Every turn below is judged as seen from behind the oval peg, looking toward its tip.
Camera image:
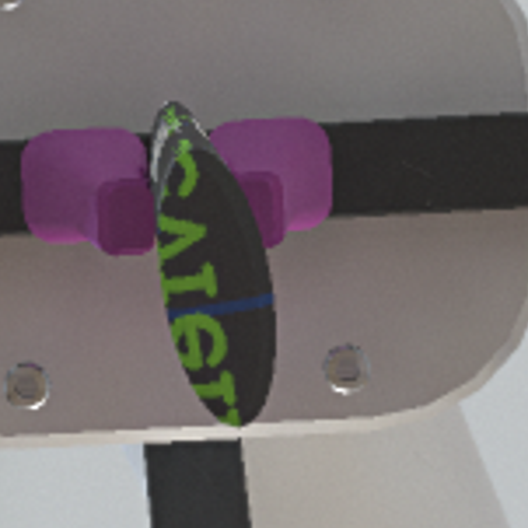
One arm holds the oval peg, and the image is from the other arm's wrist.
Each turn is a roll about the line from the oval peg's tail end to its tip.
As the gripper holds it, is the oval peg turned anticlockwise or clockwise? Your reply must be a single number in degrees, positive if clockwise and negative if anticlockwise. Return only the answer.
6

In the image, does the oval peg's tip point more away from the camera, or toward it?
toward
